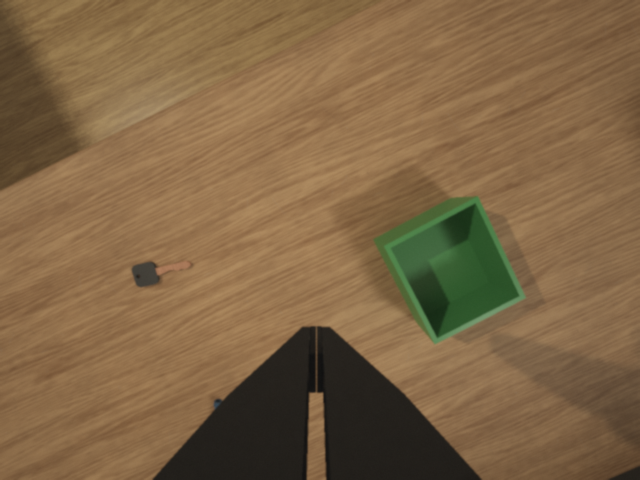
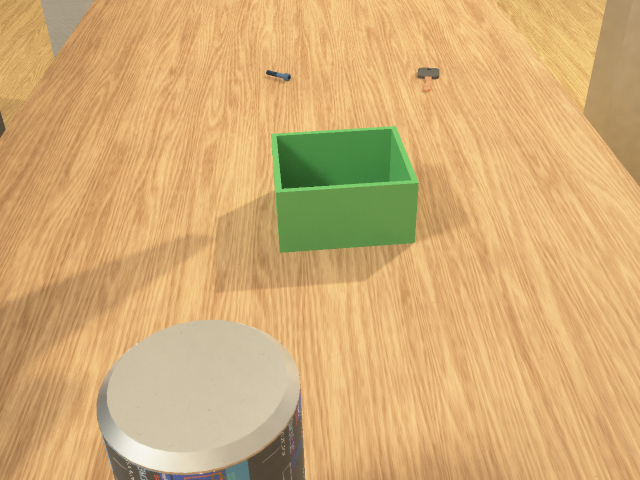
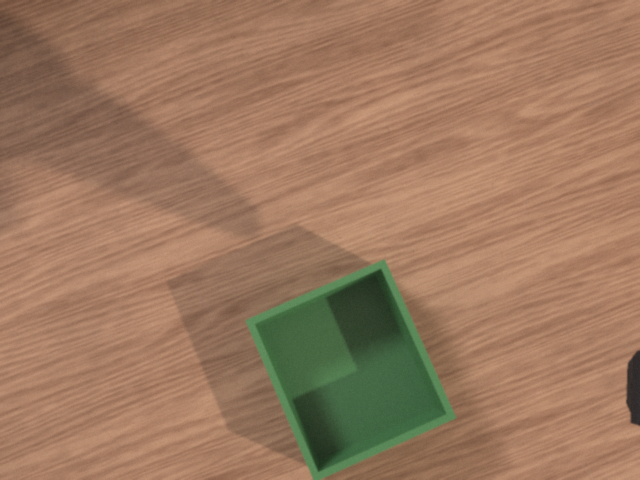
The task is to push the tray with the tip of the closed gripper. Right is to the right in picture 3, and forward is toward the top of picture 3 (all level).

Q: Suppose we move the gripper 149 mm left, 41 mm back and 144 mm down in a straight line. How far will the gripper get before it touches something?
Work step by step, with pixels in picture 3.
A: Path of the gripper's tip: (639, 384) to (286, 447)
Height above the table: 163 mm to 20 mm
After 179 mm, a finger hits the tray at (310, 456).
Answer: About 179 mm
